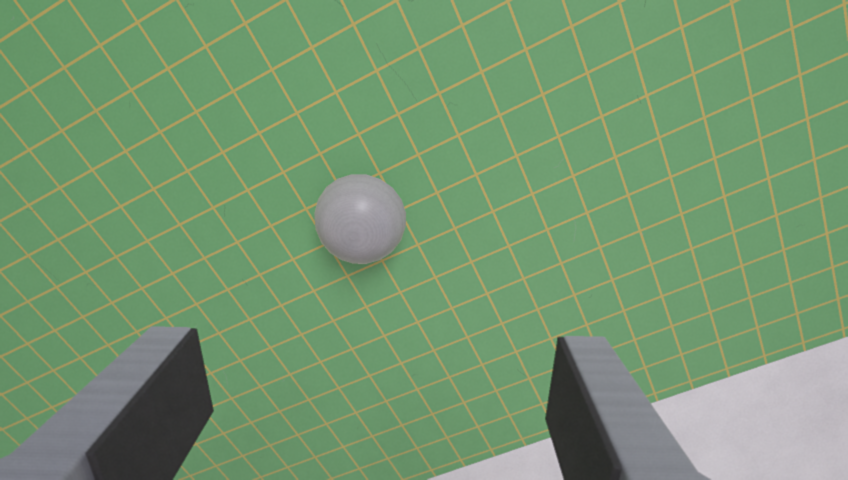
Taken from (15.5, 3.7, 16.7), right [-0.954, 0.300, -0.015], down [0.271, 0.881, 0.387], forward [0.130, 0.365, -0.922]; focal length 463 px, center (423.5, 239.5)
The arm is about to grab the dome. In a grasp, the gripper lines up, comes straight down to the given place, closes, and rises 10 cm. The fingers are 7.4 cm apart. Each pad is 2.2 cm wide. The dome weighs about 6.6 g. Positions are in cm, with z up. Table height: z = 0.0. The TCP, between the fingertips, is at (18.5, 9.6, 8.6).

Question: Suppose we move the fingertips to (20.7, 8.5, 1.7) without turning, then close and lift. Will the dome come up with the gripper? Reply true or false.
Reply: false

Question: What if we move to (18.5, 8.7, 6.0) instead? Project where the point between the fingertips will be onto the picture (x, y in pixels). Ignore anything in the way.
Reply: (378, 284)
